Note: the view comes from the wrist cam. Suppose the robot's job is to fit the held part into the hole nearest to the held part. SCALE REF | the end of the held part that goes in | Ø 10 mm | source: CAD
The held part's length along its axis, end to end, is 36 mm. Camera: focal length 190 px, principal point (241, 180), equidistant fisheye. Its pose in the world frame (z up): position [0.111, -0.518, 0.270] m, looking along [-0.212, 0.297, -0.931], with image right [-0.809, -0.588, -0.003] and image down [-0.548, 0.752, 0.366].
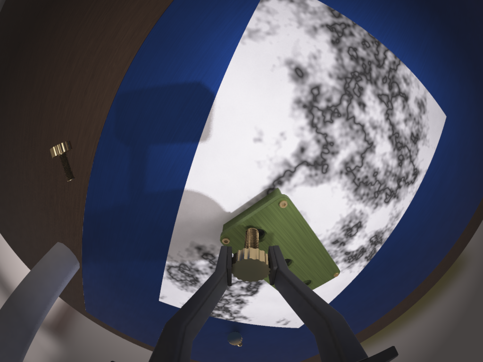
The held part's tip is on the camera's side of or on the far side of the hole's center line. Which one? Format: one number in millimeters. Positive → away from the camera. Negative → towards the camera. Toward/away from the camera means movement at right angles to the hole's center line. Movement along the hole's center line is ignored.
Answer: -6.0
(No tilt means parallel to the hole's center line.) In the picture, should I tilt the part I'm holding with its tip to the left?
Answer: Yes
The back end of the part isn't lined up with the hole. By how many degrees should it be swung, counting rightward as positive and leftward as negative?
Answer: +4°
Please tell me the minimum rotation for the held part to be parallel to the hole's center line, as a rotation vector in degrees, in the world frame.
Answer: [5, -1, 0]
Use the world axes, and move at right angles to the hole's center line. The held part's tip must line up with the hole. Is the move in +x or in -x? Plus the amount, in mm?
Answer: -x, 7.3 mm
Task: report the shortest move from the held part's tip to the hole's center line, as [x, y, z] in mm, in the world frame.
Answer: [-7.3, 1.5, 0.0]
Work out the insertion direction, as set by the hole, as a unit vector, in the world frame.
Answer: [0.00, 0.00, -1.00]
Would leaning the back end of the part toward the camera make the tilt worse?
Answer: No
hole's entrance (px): (258, 235)
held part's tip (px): (252, 232)
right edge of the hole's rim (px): (265, 235)
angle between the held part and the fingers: 7°
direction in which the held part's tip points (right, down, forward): [0.07, -0.43, 0.90]
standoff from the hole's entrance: 3.0 mm
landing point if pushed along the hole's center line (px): (251, 230)
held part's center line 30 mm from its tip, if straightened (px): (254, 261)
